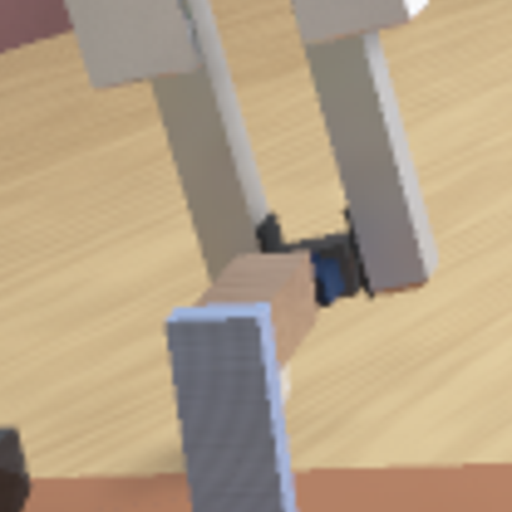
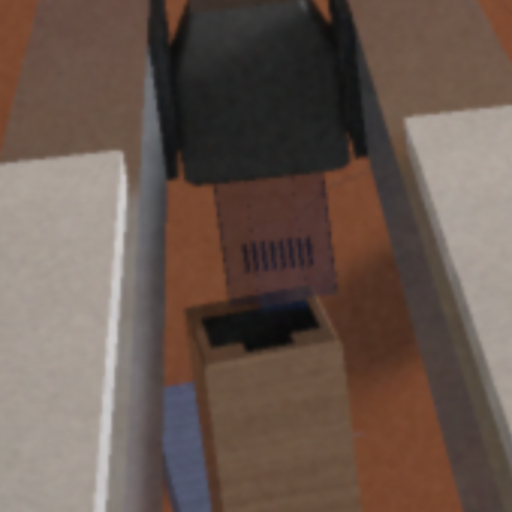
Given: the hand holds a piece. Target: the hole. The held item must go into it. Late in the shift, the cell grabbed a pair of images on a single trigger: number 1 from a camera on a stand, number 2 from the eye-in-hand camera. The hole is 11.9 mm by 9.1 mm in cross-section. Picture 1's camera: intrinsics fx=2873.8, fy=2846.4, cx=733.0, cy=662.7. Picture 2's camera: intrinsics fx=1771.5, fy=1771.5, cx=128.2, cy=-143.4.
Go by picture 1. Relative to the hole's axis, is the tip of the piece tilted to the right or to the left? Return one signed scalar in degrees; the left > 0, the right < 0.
0
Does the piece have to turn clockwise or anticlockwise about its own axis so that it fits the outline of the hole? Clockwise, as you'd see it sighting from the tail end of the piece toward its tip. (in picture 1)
Anticlockwise
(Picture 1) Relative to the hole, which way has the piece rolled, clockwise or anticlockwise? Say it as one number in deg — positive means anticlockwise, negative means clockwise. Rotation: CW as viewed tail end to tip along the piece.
-9
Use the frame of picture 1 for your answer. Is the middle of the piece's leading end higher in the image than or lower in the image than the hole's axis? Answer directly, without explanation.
Lower
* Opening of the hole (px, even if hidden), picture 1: (278, 286)
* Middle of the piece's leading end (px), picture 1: (298, 296)
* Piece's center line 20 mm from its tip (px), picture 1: (317, 271)
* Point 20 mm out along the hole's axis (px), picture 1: (298, 261)
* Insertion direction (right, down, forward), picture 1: [-0.06, 0.38, -0.92]
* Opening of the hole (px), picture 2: (259, 323)
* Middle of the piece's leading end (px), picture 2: (281, 287)
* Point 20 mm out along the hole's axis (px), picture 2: (237, 149)
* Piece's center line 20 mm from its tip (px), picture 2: (260, 114)
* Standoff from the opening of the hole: 2 mm
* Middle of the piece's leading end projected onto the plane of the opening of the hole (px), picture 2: (284, 306)
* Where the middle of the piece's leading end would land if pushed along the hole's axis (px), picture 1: (296, 299)
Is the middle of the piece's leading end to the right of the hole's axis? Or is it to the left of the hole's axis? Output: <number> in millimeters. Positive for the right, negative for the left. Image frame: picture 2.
3
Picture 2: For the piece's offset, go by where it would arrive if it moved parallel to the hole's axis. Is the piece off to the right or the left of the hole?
It's off to the right.
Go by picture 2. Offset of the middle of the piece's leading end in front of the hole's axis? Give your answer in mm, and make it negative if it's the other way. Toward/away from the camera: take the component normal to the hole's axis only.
-3
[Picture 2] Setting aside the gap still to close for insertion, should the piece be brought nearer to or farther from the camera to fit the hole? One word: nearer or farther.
nearer
